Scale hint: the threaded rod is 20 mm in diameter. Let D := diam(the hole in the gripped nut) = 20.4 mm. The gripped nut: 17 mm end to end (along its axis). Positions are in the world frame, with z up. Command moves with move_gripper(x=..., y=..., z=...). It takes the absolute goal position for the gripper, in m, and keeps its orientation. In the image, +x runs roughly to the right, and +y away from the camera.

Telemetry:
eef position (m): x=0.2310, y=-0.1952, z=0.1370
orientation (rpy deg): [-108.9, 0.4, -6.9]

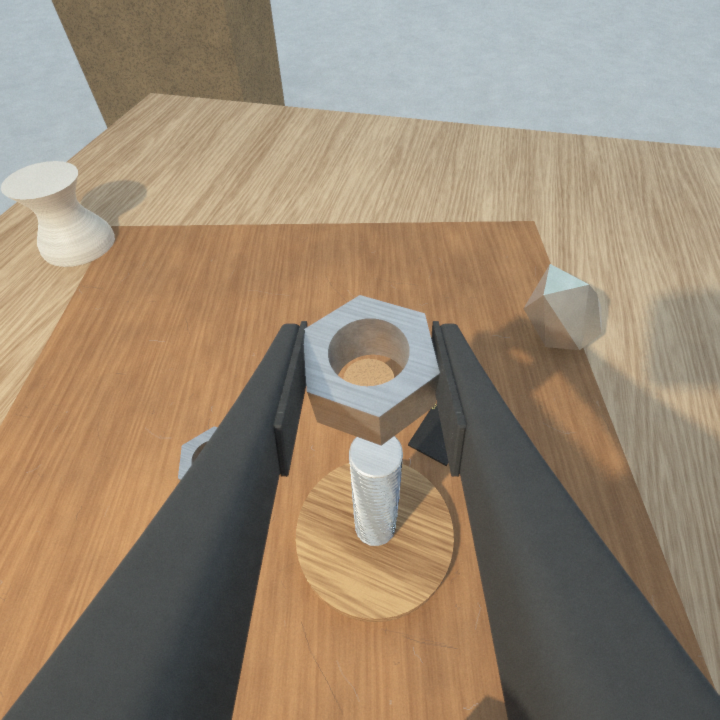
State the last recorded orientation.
[-108.9, 0.4, -6.9]
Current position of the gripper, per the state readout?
x=0.2310, y=-0.1952, z=0.1370
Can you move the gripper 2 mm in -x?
move_gripper(x=0.2290, y=-0.1952, z=0.1370)
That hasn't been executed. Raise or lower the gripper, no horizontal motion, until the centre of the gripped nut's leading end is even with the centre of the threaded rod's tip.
move_gripper(x=0.2310, y=-0.1952, z=0.0926)
